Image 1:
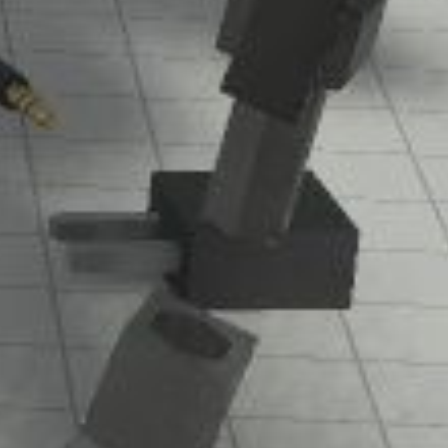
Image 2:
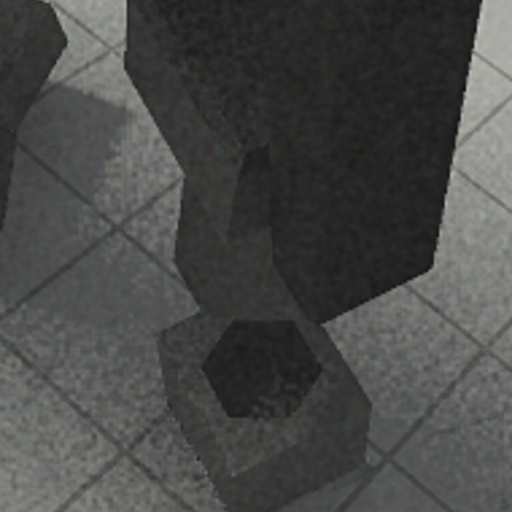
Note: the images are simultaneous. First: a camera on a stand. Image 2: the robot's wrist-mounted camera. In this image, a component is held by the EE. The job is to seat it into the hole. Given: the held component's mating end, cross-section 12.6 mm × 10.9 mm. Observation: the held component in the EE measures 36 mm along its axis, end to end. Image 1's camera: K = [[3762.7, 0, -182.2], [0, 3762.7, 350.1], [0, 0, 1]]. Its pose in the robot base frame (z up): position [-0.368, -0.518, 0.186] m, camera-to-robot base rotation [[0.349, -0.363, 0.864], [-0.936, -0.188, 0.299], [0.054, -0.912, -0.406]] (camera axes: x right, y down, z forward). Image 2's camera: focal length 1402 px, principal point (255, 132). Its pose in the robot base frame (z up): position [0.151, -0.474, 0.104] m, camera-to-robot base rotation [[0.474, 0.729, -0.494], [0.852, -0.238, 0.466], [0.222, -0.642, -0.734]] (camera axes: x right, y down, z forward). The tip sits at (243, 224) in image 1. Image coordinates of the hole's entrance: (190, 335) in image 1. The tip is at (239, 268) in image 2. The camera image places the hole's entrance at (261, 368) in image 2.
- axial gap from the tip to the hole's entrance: 1.9 cm
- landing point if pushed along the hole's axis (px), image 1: (192, 343)
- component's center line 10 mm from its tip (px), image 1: (263, 156)
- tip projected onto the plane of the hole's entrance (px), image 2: (244, 355)
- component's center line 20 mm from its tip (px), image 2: (264, 151)
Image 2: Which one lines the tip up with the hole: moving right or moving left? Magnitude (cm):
right, 0.2 cm
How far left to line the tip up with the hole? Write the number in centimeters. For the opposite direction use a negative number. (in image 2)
-0.2
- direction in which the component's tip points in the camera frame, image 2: [-0.11, 0.56, 0.82]
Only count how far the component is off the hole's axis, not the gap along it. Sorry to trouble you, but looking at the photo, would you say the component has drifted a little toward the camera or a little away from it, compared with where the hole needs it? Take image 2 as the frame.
away
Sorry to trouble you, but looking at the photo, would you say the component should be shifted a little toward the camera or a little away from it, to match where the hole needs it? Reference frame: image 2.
toward
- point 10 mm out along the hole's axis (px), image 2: (260, 326)
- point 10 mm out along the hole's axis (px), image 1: (216, 274)
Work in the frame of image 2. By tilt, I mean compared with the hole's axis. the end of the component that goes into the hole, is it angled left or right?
left
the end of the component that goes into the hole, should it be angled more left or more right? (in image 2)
right
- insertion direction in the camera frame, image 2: [0.02, 0.55, 0.83]
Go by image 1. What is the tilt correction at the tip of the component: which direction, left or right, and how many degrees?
Left, 6.5°
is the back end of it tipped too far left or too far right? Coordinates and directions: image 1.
left
